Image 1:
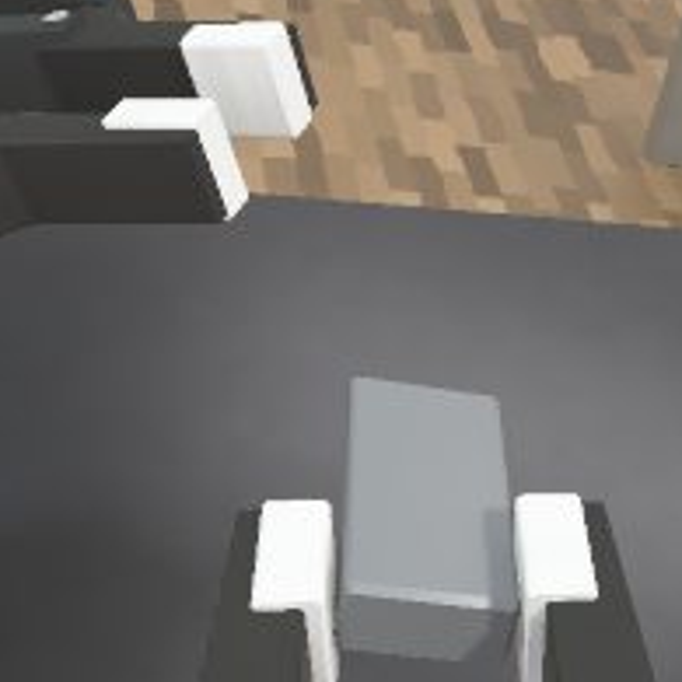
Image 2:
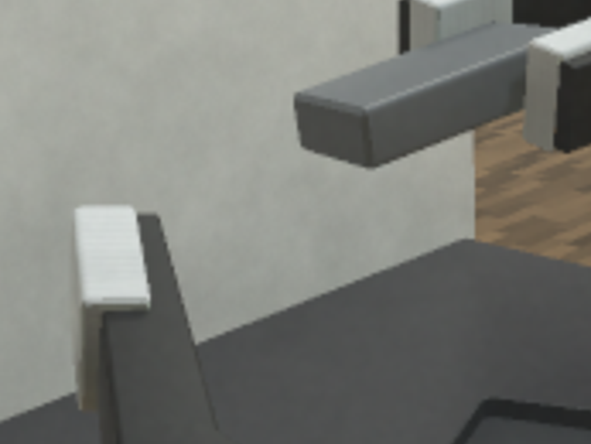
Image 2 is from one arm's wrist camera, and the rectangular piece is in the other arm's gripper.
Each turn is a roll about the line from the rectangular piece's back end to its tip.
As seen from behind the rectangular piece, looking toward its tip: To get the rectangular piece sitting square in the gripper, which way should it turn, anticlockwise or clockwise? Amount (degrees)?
anticlockwise, 11°
